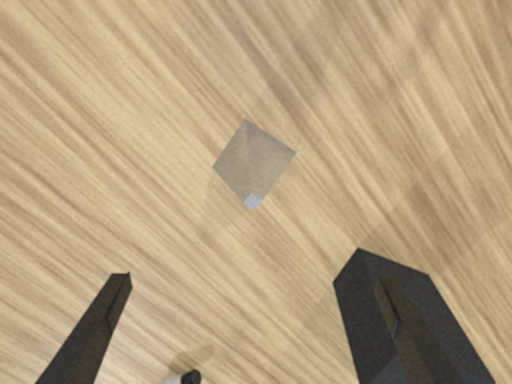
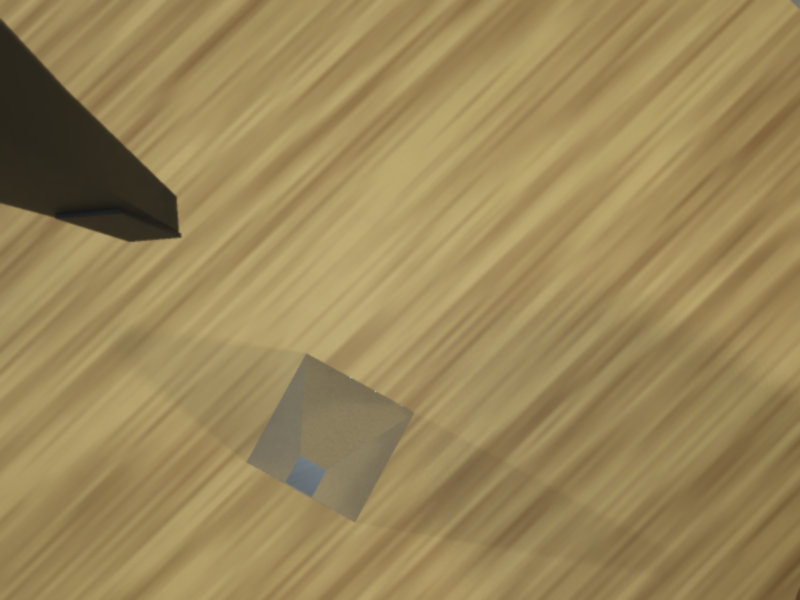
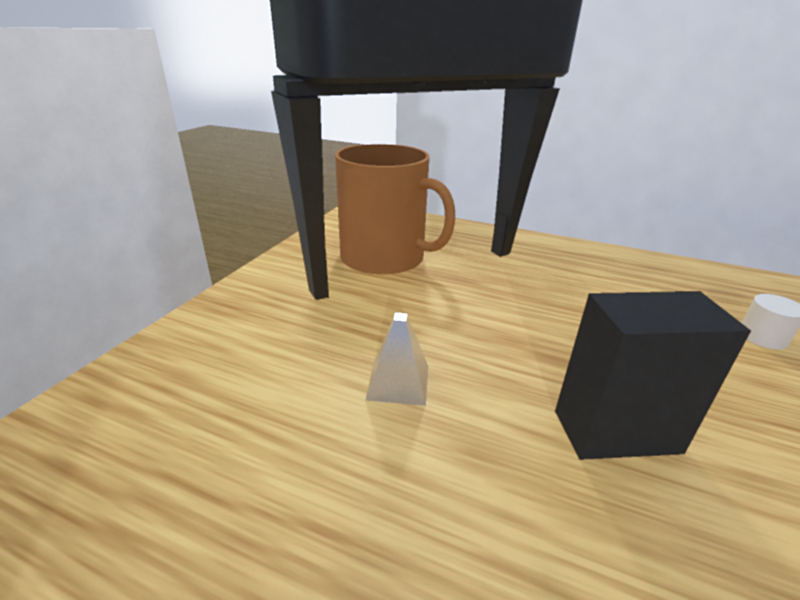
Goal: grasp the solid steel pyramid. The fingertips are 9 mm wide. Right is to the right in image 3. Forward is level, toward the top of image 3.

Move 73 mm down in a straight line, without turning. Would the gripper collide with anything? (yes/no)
no
